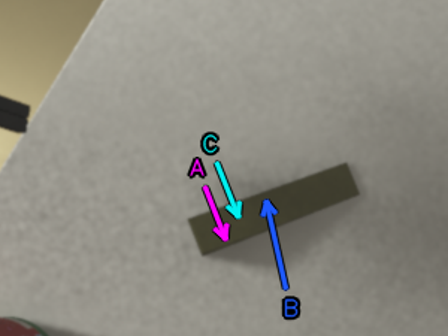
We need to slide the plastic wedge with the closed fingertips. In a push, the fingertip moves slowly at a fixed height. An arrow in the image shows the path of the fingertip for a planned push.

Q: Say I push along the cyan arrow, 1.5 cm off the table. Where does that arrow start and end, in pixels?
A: From [217, 163] to [238, 216]

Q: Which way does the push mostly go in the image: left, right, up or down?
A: down

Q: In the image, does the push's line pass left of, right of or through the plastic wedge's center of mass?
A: Left of it

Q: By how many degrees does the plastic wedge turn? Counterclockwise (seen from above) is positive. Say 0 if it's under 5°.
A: 15
